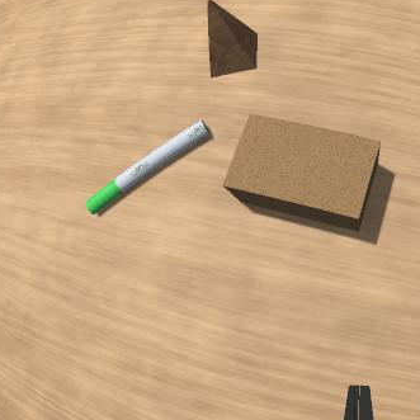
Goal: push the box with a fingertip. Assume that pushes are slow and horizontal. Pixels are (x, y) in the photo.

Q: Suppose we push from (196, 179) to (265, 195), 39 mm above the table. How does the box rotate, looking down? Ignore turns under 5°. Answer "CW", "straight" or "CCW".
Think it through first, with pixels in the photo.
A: In the photo, it goes mostly right.
The center of mass is at (304, 172). Projected to the push's height, it's at (301, 165).
The push's line passes below the center of mass.
Pushing right, below the center of mass, turns it counterclockwise.
Answer: CCW
